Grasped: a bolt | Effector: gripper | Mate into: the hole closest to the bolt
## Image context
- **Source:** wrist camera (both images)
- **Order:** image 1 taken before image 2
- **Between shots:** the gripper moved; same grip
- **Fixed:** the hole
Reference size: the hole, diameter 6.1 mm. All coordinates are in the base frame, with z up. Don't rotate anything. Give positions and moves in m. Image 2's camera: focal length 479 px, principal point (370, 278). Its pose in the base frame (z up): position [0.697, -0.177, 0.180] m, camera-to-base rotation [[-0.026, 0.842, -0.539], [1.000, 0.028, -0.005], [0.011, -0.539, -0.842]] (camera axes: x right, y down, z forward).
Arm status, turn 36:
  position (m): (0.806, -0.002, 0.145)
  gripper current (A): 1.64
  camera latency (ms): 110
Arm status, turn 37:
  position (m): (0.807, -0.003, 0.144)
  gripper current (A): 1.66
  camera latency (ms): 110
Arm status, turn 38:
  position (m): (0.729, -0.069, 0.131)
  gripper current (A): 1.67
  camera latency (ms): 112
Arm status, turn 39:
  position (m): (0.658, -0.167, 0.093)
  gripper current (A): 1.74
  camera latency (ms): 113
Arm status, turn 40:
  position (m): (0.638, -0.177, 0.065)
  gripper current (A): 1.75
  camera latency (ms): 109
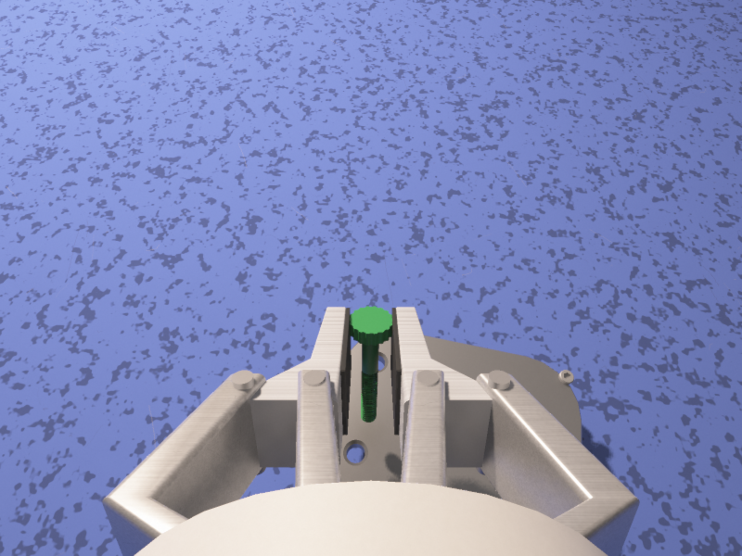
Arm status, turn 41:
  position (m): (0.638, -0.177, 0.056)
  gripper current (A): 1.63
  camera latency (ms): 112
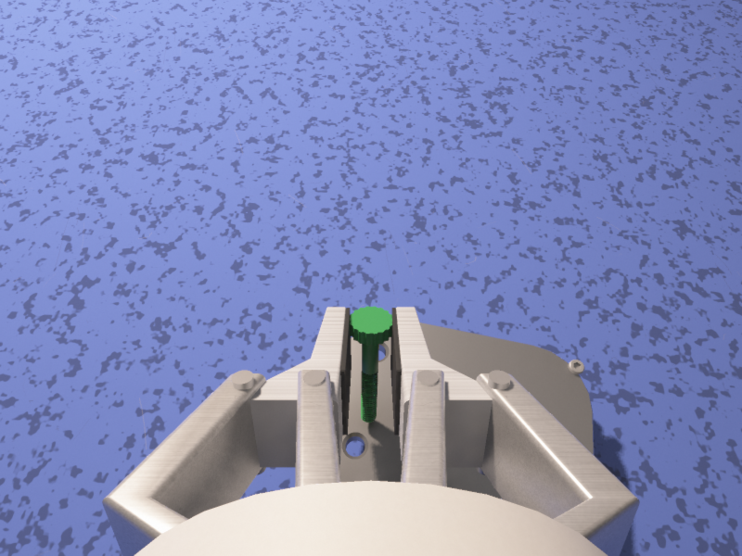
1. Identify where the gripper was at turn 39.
(0.658, -0.167, 0.093)
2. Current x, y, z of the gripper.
(0.638, -0.177, 0.056)
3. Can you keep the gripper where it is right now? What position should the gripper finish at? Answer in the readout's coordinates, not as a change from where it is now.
(0.638, -0.177, 0.056)
